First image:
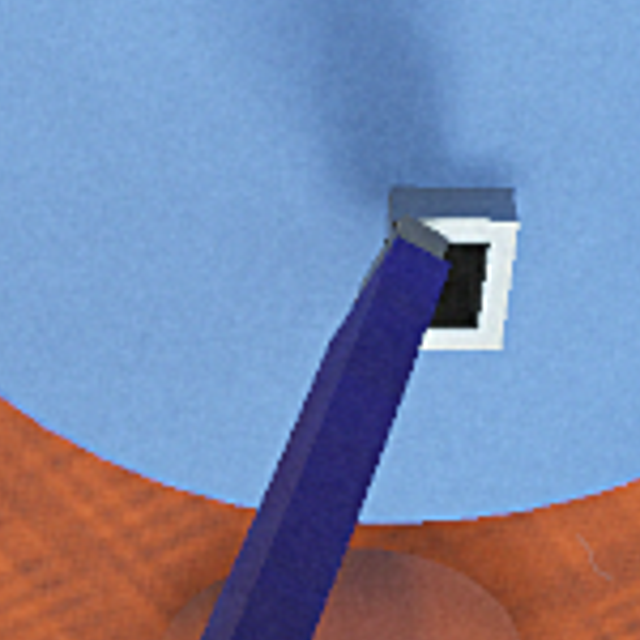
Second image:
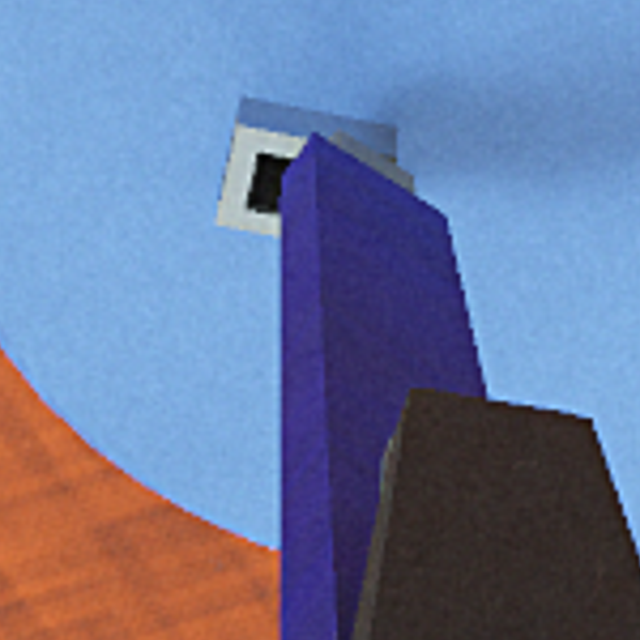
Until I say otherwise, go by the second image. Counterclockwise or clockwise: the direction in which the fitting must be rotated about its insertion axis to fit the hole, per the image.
counterclockwise
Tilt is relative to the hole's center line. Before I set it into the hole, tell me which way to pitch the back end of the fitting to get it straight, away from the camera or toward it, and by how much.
Away from the camera by 15.9°
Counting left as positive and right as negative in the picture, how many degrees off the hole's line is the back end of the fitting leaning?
-2.1°
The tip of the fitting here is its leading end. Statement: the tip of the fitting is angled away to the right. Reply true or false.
false
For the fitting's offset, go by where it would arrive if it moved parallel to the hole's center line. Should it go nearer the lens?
No
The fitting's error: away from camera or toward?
Toward the camera.
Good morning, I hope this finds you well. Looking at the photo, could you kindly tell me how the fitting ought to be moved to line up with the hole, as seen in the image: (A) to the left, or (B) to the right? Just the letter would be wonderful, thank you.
A
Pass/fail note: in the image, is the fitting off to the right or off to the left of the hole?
Off to the right
